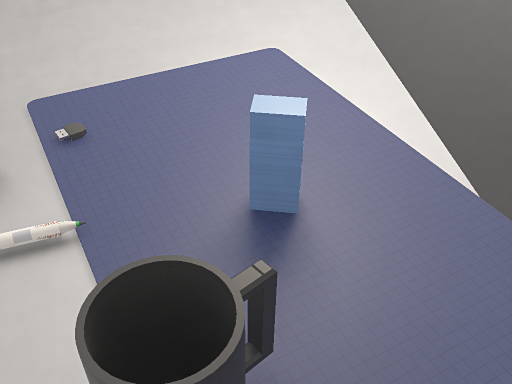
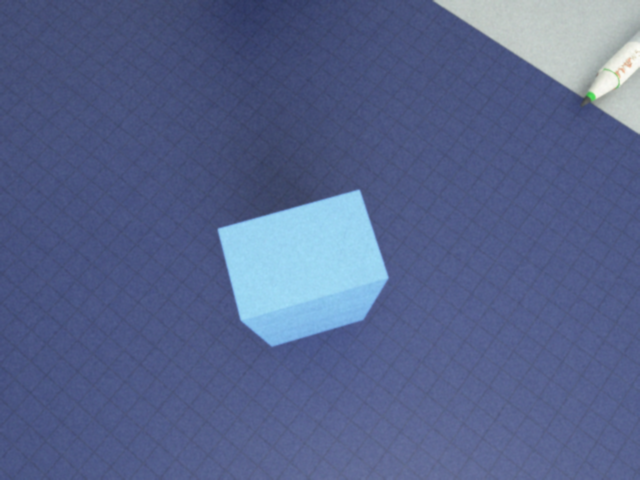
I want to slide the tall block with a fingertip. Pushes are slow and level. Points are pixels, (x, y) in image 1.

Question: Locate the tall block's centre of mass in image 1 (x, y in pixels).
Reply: (276, 156)
